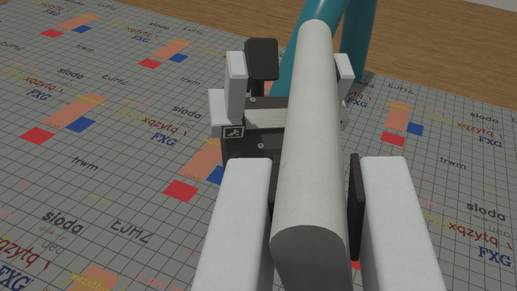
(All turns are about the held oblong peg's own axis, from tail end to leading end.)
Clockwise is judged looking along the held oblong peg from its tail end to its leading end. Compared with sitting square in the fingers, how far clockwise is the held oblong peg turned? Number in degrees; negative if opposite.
-8
